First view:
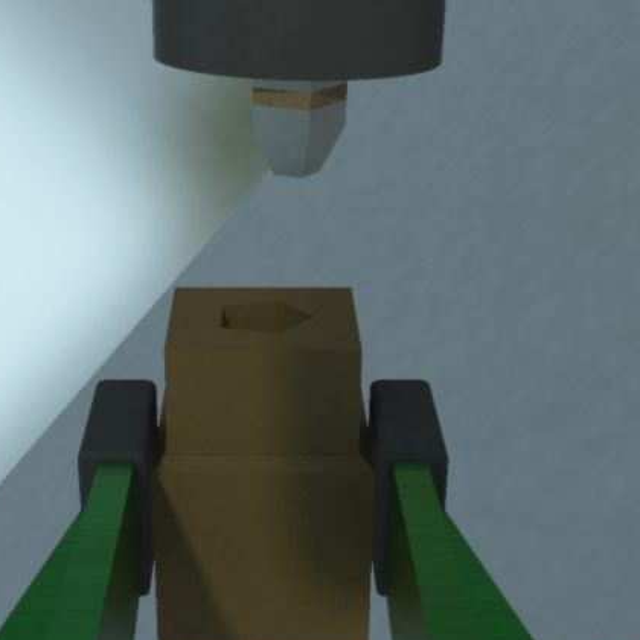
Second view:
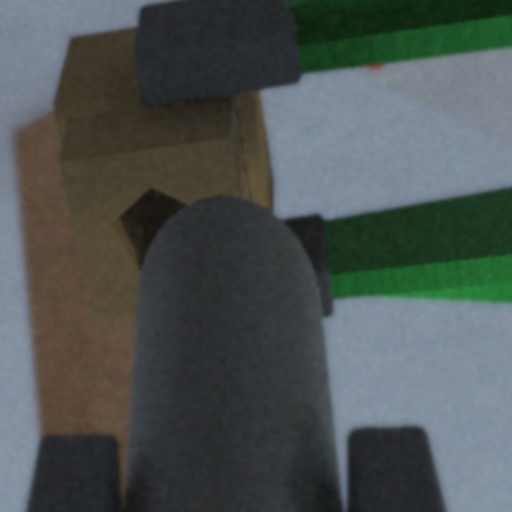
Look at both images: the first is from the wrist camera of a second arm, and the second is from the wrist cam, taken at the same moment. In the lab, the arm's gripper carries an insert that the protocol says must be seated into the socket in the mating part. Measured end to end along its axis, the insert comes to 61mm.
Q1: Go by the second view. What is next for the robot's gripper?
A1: Twist the insert 3° anticlockwise, as seen from its rear end. Move the insert 7 mm to the left and 5 mm further from the camera. Then slide it straight in.
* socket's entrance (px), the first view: x=263, y=316
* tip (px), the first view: x=294, y=170
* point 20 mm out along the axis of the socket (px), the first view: x=263, y=108
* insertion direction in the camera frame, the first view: [0.00, 0.90, 0.44]
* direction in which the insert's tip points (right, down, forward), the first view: [-0.01, 0.88, 0.47]
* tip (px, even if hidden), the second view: x=228, y=271
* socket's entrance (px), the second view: x=159, y=231
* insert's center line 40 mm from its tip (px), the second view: x=234, y=502
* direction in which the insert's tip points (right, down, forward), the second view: [0.01, -0.57, 0.82]
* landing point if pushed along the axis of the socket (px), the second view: x=232, y=197
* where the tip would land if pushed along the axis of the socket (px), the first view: x=292, y=346
